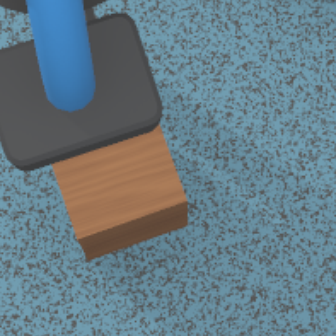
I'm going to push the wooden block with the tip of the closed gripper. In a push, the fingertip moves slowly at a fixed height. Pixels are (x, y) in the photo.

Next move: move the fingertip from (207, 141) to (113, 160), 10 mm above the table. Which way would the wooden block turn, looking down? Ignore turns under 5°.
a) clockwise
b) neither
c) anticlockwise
c
